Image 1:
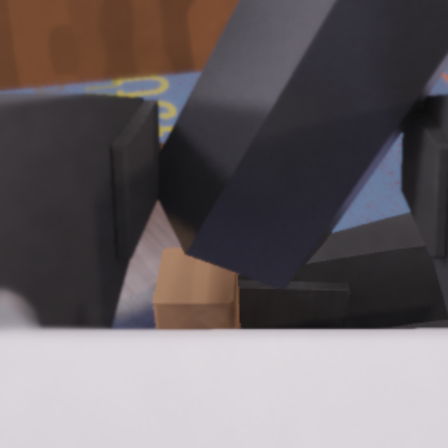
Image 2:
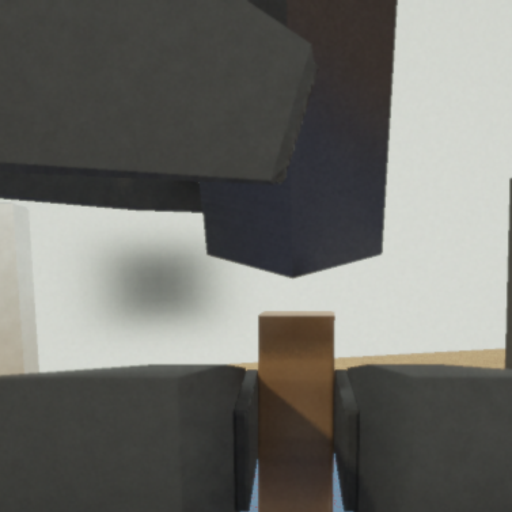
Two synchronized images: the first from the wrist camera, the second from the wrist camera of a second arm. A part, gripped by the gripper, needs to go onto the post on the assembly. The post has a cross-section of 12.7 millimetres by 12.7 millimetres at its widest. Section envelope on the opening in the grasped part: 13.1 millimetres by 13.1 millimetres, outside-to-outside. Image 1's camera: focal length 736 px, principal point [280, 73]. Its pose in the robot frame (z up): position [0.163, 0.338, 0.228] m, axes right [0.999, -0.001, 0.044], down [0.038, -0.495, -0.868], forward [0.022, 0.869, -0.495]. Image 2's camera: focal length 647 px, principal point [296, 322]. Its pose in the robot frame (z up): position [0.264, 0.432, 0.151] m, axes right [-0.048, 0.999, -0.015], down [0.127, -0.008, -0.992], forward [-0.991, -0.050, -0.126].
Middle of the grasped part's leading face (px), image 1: [236, 212]
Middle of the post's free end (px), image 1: [196, 274]
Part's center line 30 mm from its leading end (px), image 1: [330, 60]
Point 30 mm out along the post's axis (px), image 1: [184, 120]
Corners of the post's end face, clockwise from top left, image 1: [163, 248], [237, 247], [233, 303], [152, 303]
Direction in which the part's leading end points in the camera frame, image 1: [-0.46, 0.78, 0.42]
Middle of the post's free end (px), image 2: [297, 313]
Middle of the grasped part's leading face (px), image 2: [295, 235]
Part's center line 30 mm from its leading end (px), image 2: [291, 31]
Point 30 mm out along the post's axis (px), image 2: [298, 135]
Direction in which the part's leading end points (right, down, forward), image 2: [0.02, 0.85, 0.53]
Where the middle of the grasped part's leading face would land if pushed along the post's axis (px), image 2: [295, 316]
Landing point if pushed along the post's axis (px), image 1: [239, 274]

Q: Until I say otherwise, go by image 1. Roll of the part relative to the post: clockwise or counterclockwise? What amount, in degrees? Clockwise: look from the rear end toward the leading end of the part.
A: Clockwise, 29°

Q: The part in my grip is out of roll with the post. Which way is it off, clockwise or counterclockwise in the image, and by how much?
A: Clockwise, by 29°.

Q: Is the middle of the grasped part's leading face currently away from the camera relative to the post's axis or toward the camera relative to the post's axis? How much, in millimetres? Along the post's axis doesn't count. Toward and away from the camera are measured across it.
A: Toward, 0.9 mm

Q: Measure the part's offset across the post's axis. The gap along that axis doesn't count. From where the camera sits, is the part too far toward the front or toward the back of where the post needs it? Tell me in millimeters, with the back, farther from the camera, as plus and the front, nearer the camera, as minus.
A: -0.9 mm

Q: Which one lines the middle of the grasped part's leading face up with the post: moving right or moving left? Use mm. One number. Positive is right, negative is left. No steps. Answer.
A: -7.0

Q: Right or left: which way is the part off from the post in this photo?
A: It's off to the right.

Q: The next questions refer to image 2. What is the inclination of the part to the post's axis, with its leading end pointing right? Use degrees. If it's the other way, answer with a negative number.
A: +1
